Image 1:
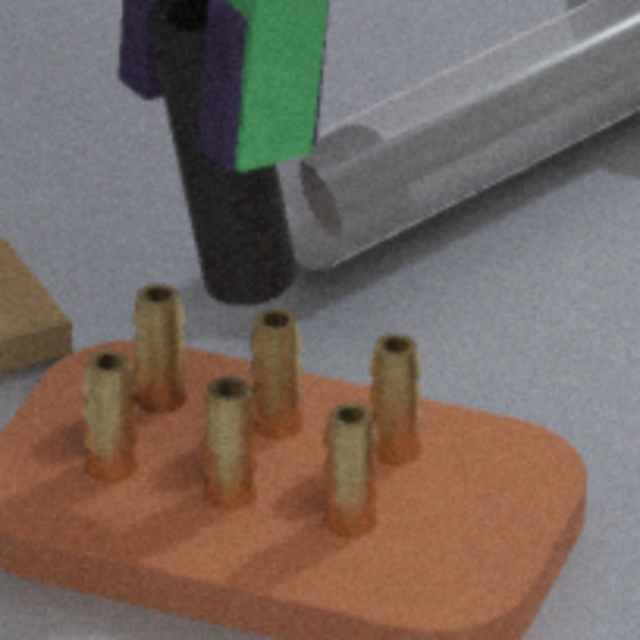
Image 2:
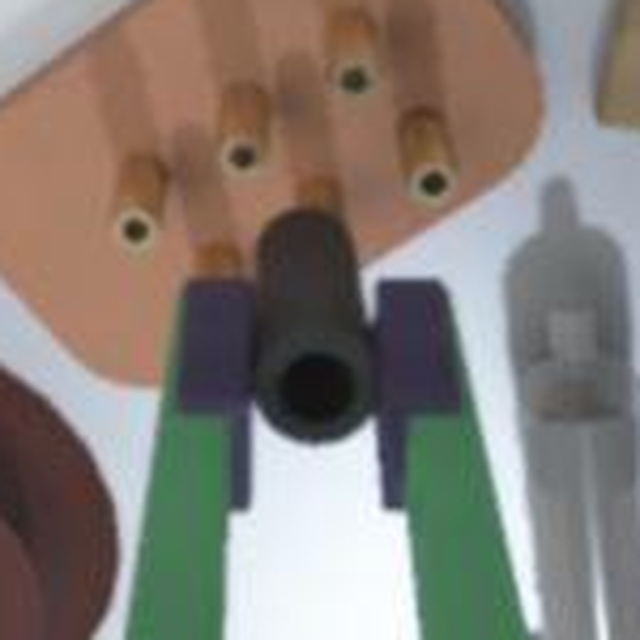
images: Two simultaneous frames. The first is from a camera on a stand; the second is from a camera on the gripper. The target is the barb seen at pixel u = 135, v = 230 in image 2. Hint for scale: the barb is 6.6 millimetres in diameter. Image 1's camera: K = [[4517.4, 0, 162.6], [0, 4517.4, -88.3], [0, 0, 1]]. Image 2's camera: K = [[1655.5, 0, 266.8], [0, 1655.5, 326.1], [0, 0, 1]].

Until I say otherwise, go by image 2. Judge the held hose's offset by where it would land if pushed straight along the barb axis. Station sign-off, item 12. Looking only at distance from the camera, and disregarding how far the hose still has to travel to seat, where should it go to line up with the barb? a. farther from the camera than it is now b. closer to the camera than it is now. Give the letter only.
a
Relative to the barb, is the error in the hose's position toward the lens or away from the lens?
Toward the lens
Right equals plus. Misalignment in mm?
19.5 mm
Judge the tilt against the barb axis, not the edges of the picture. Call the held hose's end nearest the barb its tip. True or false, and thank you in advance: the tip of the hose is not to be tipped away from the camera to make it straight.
True
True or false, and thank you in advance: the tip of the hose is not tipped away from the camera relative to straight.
False
